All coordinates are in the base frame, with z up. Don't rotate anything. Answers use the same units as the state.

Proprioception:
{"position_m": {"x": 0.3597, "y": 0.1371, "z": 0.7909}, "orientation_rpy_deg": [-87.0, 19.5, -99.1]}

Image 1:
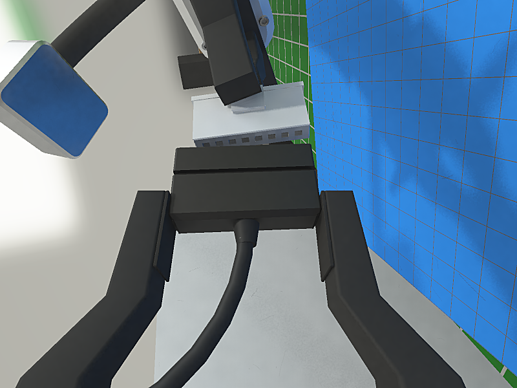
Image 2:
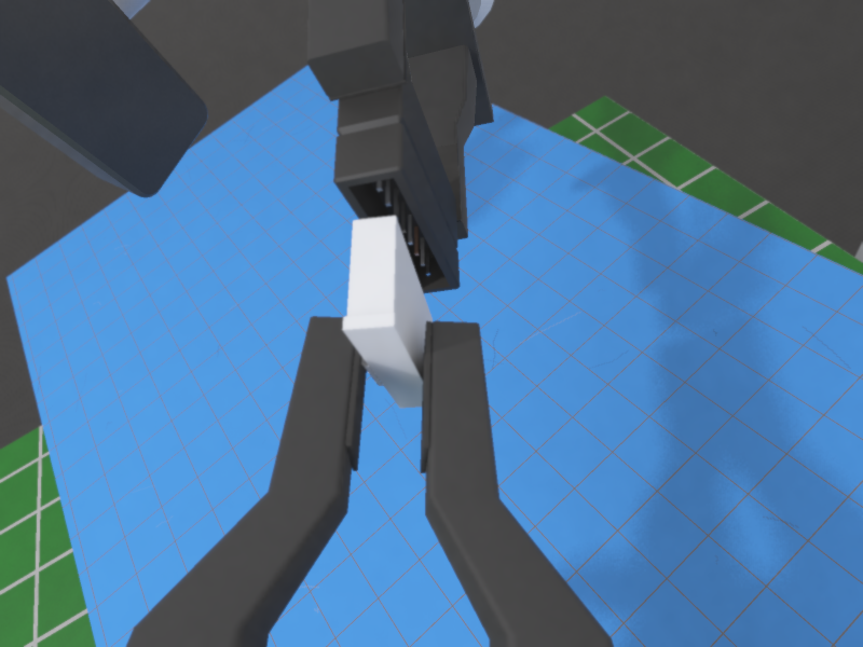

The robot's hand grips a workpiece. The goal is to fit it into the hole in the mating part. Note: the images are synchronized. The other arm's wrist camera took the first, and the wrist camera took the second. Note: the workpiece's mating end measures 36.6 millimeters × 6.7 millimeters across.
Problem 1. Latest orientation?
[-87.0, 19.5, -99.1]
